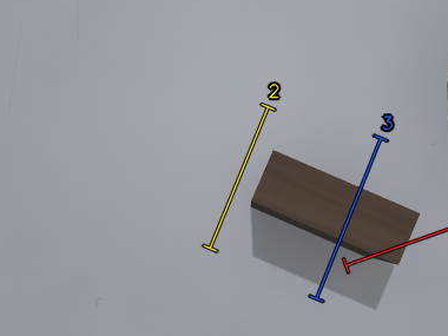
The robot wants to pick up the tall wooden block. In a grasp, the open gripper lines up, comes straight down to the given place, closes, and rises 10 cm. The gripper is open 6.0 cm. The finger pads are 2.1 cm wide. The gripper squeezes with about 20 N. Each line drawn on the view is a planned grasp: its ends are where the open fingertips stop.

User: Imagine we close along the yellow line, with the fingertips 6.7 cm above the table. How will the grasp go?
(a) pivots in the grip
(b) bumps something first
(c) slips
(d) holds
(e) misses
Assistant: d
